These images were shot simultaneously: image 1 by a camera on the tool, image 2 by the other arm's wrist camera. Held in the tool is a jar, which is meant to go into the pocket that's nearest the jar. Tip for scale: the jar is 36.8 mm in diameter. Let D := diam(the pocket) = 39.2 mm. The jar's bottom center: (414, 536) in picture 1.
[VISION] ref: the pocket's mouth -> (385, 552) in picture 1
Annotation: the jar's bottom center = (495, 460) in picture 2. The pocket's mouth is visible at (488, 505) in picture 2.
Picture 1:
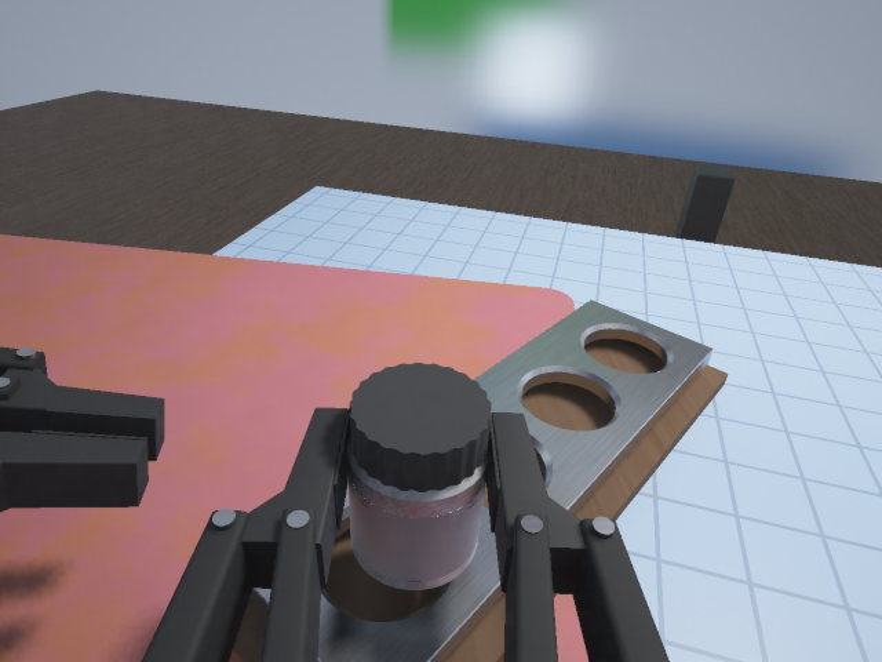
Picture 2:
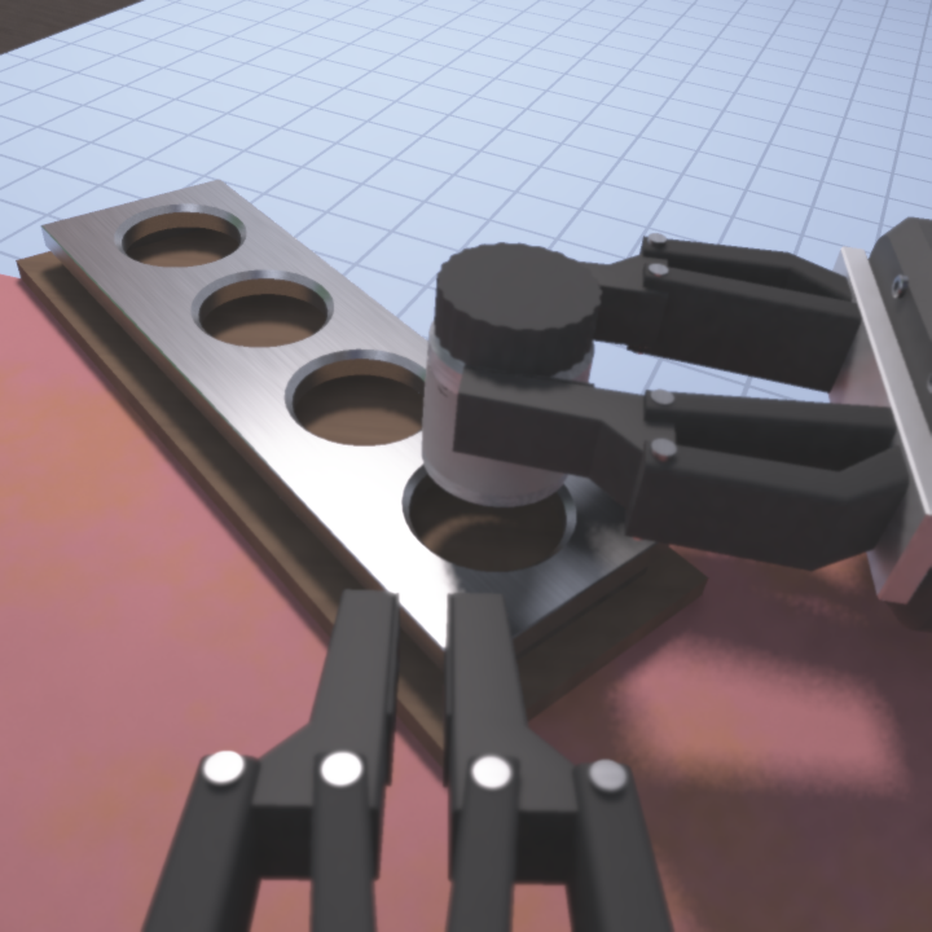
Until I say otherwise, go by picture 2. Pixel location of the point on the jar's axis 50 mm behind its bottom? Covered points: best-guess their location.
(519, 283)
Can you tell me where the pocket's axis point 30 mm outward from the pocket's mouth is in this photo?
(501, 410)
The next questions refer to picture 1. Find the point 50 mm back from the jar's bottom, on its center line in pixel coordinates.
(421, 404)
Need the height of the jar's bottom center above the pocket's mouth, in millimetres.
7.4 mm
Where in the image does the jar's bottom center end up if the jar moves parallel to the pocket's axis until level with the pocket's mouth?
(413, 553)
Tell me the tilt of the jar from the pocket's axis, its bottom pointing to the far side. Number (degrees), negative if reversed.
0
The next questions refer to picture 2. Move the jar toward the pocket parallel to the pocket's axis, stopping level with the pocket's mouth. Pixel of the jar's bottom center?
(492, 481)
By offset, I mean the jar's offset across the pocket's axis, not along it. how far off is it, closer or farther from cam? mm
farther, 8.5 mm
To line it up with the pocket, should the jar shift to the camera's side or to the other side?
the camera's side
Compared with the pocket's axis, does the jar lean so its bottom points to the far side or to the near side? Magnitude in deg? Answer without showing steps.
0°
